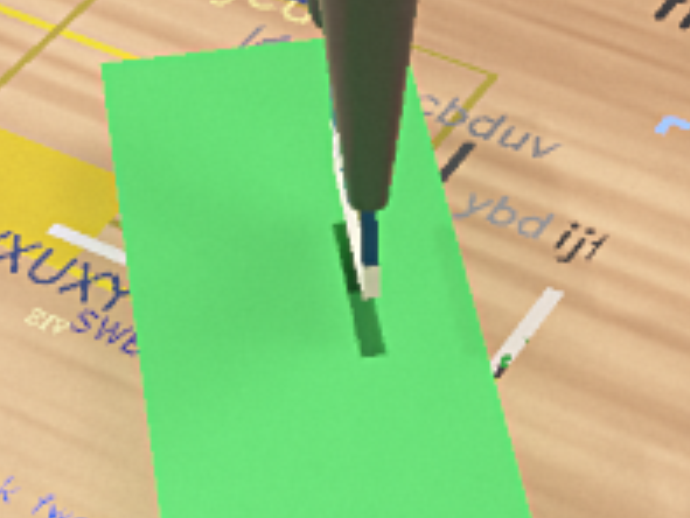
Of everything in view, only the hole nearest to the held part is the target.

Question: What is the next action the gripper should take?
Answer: It's lined up and straight, so push it straight in.
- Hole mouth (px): [359, 285]
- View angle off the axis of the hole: 48°
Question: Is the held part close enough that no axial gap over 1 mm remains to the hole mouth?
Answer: No
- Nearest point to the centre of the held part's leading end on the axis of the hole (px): [356, 232]
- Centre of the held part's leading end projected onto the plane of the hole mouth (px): [359, 285]
